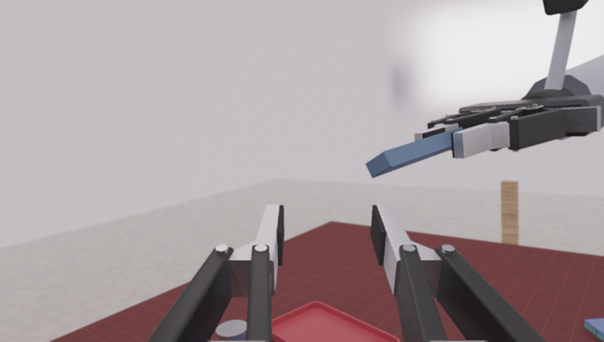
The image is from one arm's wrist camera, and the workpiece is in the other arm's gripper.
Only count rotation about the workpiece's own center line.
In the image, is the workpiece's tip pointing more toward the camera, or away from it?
Toward
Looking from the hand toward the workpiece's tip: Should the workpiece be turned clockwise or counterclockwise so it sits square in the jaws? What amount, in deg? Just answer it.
27 degrees counterclockwise
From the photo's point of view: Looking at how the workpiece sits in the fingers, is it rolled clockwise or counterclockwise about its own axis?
Counterclockwise
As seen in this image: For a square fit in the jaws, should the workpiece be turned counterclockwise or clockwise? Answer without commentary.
Clockwise
